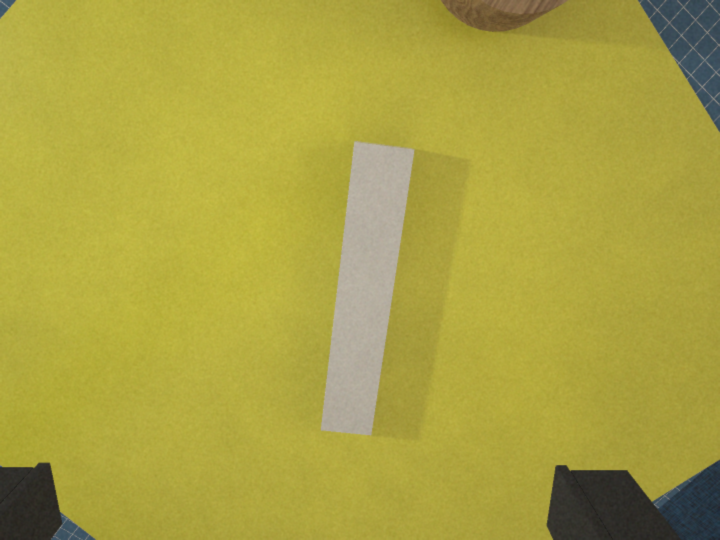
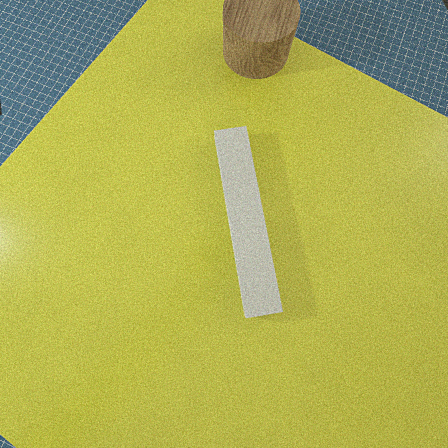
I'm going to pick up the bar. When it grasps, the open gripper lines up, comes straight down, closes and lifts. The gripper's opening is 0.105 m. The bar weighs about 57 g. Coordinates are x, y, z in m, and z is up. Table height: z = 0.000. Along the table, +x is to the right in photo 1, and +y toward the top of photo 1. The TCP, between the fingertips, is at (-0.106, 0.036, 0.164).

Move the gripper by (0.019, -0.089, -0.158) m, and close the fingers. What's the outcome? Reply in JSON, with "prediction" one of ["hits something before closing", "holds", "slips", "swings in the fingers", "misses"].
{"prediction": "holds"}
